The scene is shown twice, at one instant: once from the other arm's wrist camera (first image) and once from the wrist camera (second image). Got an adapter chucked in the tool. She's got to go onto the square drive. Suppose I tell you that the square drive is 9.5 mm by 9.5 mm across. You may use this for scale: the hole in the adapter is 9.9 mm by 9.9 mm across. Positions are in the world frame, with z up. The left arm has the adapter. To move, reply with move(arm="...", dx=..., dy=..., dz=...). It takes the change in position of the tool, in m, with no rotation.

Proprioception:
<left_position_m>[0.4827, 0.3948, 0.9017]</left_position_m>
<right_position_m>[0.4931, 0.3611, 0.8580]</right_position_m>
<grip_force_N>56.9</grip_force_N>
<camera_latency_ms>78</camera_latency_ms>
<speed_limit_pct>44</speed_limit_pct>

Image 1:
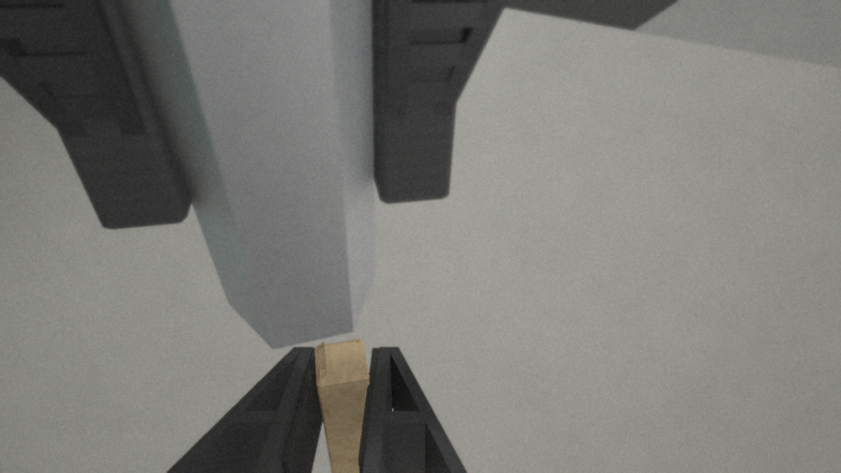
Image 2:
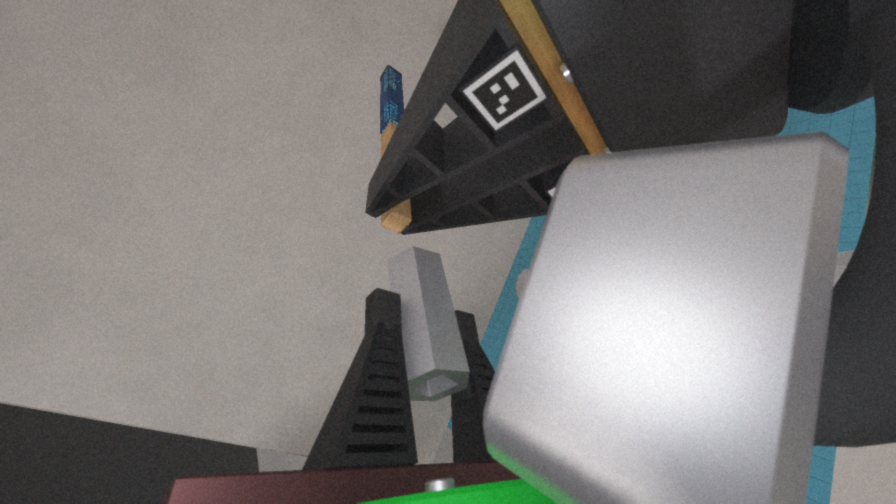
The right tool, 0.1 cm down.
move(arm="right", dx=0.0000, dy=0.0000, dz=-0.0010)
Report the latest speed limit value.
44%
